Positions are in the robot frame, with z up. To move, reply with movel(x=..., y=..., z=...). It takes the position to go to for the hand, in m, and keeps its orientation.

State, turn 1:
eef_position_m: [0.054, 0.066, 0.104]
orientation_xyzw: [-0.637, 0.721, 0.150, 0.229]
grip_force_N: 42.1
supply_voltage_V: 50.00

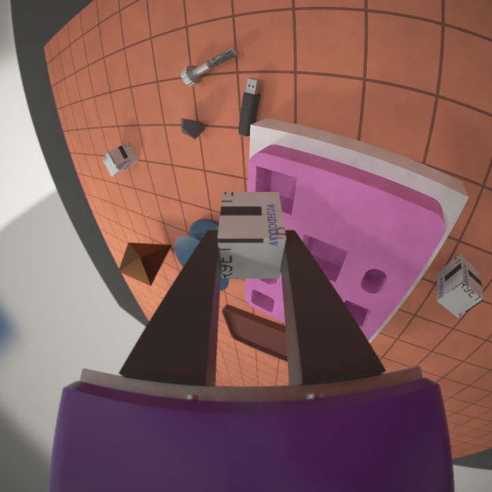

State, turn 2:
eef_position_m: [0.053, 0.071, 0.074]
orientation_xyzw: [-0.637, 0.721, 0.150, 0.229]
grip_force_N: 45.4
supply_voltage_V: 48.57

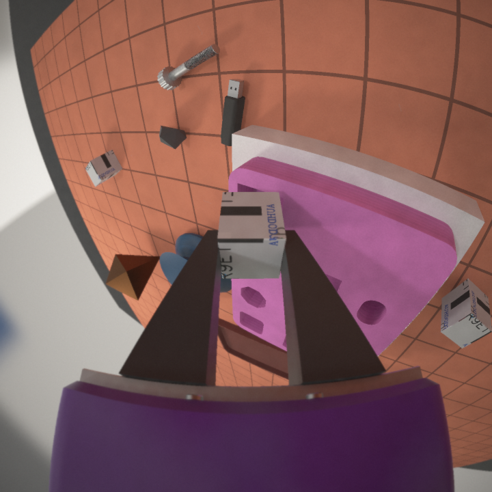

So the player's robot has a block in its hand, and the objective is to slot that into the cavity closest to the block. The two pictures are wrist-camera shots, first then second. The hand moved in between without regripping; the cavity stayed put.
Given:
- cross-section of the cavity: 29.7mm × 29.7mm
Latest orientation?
[-0.637, 0.721, 0.150, 0.229]
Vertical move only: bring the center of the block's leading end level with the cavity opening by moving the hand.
movel(x=0.053, y=0.071, z=0.064)
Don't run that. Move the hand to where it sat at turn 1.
movel(x=0.054, y=0.066, z=0.104)
